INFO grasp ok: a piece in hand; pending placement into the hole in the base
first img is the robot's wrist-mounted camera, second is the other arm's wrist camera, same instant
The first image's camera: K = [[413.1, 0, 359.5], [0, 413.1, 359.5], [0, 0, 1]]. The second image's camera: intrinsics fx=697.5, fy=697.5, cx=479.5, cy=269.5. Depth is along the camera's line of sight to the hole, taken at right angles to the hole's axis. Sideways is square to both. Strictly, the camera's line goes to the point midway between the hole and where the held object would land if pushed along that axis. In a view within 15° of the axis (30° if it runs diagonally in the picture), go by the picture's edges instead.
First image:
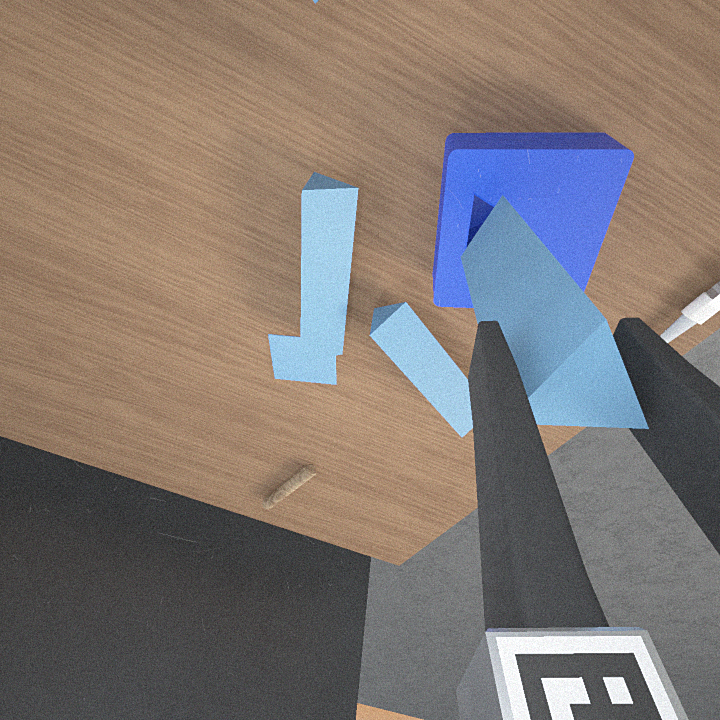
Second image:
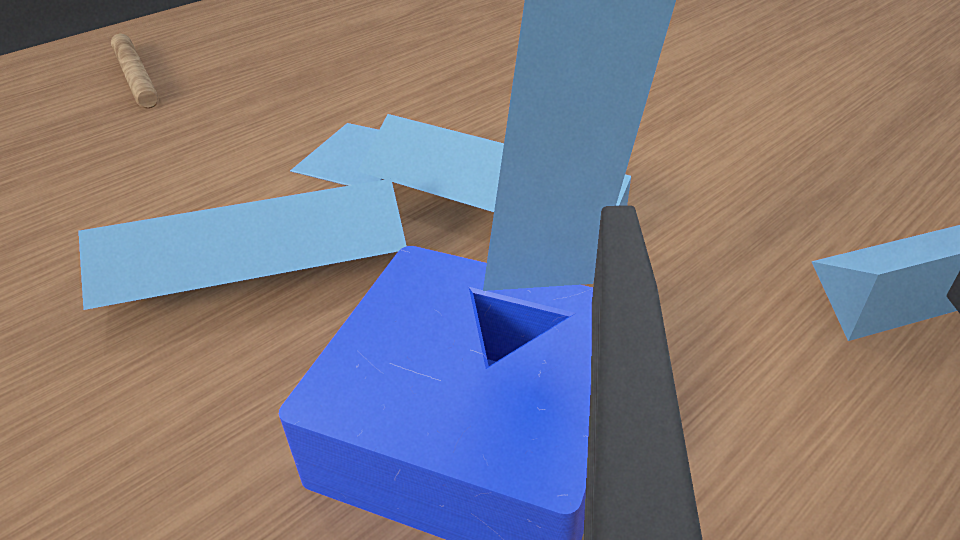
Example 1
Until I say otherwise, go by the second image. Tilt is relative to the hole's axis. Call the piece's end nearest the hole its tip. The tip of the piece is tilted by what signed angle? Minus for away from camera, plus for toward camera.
-2°
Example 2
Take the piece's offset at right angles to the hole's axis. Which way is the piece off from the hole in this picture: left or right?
right
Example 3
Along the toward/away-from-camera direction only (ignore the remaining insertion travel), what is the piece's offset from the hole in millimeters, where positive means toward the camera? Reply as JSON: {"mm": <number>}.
{"mm": 2}
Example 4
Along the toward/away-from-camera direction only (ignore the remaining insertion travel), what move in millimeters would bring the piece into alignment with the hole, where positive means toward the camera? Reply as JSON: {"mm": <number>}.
{"mm": -2}
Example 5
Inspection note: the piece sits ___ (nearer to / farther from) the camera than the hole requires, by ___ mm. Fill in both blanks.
Nearer to, 2 mm
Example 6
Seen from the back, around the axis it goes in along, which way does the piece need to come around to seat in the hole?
Counterclockwise
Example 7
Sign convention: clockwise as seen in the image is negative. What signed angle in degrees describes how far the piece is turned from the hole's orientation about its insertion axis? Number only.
-28
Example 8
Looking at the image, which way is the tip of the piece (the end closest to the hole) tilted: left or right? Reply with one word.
left
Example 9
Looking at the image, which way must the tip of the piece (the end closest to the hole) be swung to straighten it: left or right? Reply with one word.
right
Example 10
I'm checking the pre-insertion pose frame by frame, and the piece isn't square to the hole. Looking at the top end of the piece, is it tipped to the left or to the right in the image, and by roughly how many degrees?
To the right, about 7°
